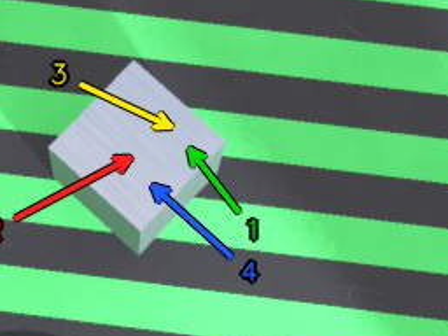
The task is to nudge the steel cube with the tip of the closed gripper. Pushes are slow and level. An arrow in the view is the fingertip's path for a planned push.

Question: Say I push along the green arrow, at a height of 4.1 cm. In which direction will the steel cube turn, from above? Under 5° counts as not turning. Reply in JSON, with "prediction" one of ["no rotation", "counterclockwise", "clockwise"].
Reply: {"prediction": "counterclockwise"}
